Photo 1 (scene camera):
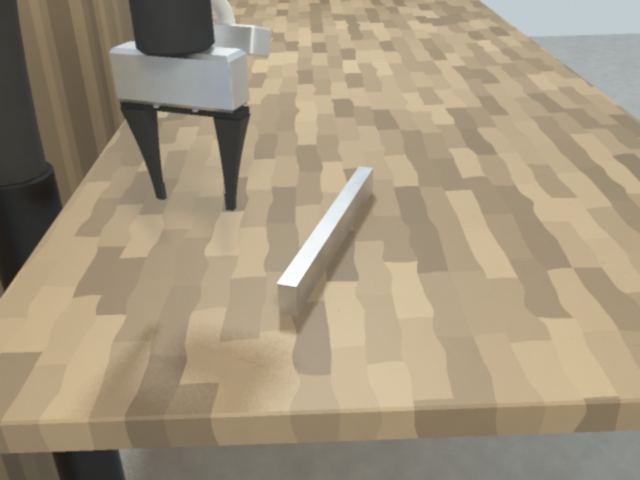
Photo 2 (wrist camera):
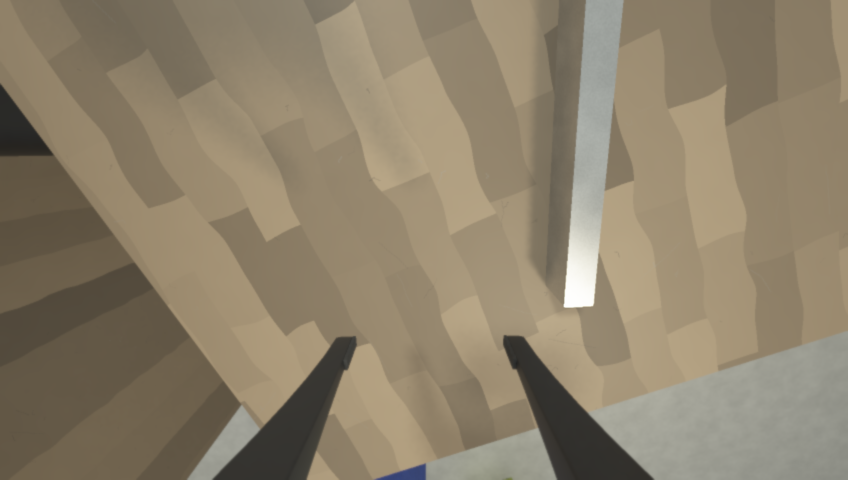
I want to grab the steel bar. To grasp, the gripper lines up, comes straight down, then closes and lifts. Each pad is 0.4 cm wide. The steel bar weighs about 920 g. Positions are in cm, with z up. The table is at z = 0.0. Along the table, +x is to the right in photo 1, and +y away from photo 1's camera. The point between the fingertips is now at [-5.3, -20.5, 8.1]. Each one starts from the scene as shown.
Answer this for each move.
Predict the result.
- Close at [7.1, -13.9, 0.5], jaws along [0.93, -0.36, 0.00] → It's held firmly, and lifts cleanly.
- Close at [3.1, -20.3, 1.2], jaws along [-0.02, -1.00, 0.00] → A finger hits the steel bar on the way in.
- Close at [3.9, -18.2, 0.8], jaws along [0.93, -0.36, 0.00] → It swings in the fingers, since they grip too far from its center of mass.
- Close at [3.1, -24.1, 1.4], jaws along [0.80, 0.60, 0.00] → It slips out as the fingers close.
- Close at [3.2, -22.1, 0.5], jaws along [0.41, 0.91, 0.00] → A finger hits the steel bar on the way in.
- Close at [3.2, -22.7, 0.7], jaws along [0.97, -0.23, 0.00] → It swings in the fingers, since they grip too far from its center of mass.
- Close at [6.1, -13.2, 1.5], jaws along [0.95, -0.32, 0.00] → It's held firmly, and lifts cleanly.
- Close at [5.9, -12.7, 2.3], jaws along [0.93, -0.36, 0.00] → It's held firmly, and lifts cleanly.
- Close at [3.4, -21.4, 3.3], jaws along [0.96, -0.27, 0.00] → The fingers miss it, and close on air.
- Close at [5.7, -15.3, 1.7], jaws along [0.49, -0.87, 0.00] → It swings in the fingers, since they grip too far from its center of mass.
